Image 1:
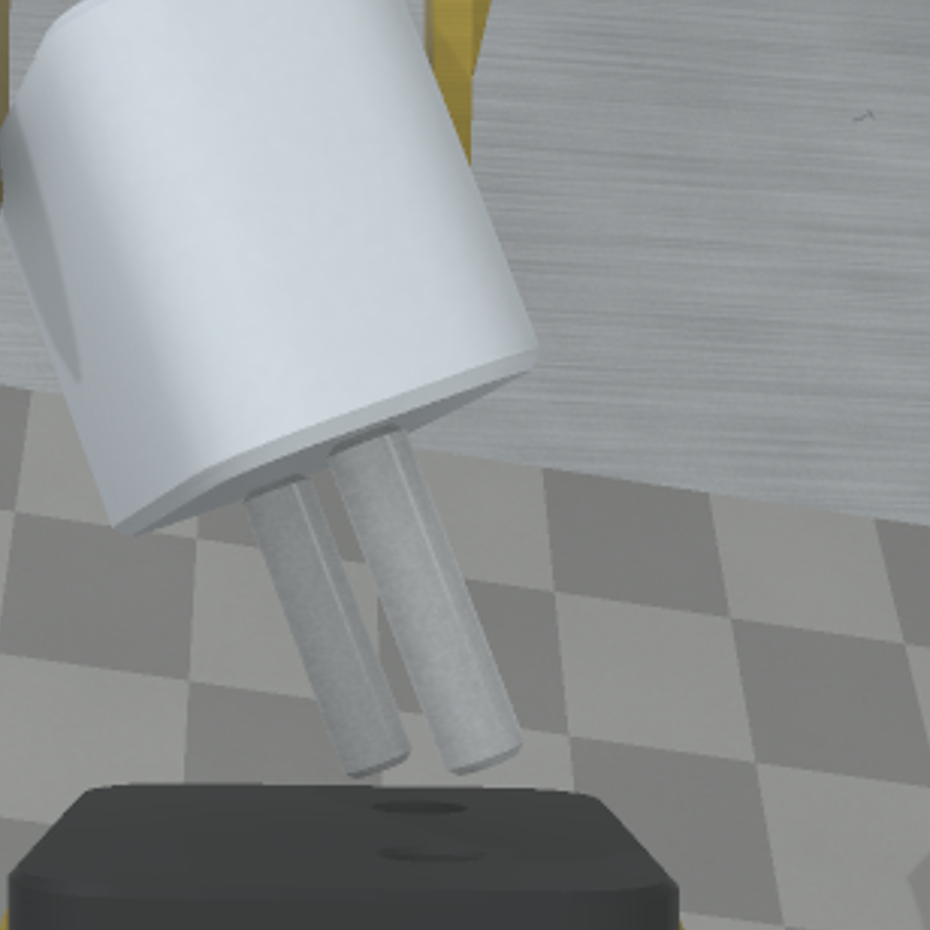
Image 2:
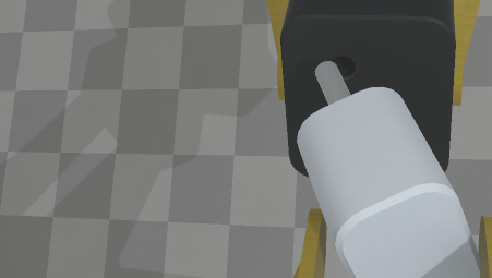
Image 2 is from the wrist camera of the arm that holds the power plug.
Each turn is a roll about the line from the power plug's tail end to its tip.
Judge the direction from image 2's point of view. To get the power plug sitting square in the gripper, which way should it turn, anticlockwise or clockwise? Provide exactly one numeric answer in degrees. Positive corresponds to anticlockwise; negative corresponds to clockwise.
-17

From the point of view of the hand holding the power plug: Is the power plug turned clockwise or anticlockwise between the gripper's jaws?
anticlockwise
